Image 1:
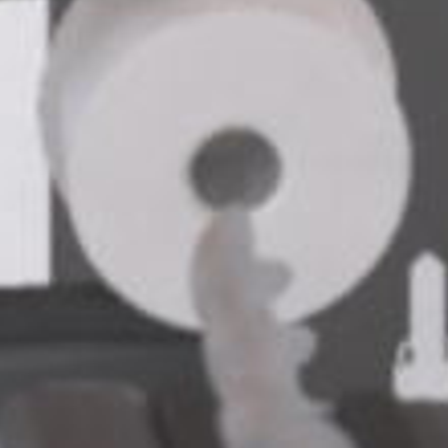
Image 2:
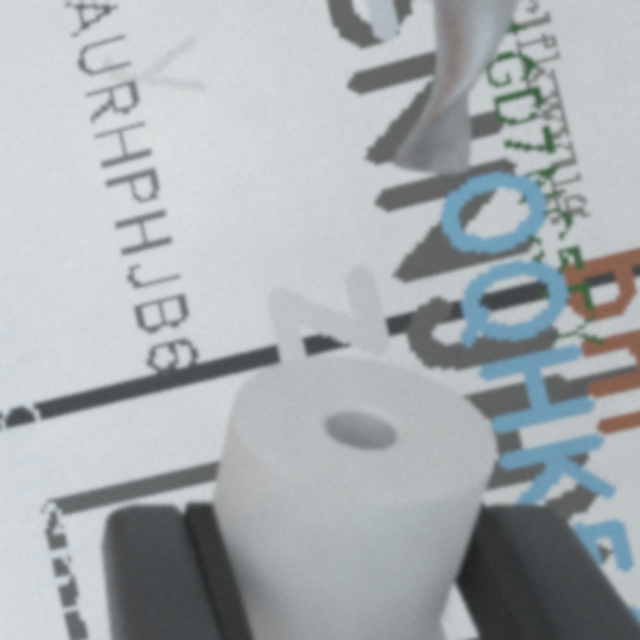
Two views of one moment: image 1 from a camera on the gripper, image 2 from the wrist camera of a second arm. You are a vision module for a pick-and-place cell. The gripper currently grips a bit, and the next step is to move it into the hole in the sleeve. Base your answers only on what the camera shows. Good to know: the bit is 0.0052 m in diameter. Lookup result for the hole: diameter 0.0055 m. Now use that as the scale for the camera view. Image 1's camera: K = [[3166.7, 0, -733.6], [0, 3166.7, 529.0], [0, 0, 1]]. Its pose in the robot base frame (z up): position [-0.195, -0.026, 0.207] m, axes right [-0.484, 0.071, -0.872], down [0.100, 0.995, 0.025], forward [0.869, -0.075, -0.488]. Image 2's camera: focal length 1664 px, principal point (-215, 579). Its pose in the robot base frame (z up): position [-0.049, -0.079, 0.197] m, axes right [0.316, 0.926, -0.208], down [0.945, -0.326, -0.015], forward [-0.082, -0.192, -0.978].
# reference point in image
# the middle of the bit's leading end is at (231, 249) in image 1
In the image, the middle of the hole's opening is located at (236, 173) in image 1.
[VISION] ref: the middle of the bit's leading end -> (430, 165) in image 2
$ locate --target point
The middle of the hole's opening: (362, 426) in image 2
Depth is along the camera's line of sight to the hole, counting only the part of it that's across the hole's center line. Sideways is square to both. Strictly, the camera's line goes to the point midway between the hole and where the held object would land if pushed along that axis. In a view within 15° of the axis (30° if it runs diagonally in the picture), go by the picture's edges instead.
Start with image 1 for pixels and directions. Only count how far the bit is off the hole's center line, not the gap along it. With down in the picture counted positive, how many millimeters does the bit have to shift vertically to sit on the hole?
1 mm
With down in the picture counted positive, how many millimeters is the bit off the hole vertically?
-1 mm
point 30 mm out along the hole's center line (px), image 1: (276, 296)
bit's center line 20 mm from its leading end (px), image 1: (259, 347)
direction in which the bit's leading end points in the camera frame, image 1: [0.21, -0.32, 0.92]
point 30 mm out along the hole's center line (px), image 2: (462, 57)
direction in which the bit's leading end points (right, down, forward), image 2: [0.00, 0.76, 0.65]
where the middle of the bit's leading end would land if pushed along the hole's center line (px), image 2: (356, 439)
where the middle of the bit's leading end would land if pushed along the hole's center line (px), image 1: (205, 160)
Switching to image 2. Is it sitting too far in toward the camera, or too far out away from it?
Too far in toward the camera
